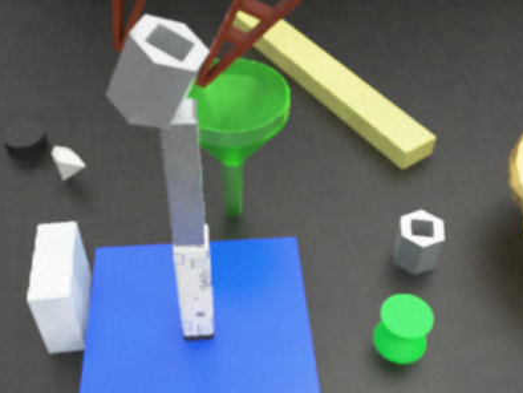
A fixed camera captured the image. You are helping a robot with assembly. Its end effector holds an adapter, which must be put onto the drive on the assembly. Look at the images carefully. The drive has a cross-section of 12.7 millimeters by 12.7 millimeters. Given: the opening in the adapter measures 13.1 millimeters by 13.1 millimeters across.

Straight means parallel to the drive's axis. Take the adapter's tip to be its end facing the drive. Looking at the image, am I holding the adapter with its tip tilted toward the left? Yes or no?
Yes
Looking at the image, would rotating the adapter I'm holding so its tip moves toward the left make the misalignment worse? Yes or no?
Yes
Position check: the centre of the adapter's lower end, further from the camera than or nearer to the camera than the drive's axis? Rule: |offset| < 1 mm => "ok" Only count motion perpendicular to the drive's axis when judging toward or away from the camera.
nearer
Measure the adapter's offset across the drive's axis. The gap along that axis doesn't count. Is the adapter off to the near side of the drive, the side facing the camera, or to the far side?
near
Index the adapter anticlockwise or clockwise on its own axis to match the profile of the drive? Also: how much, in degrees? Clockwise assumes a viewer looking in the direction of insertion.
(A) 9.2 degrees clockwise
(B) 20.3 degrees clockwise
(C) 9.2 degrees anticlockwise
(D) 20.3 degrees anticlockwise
D
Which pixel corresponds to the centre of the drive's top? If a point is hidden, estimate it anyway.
(177, 108)
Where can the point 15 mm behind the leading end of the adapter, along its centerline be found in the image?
(159, 68)
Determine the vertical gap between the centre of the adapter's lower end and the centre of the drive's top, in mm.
5.9 mm
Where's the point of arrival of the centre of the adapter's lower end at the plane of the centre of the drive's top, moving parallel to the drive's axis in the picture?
(146, 116)
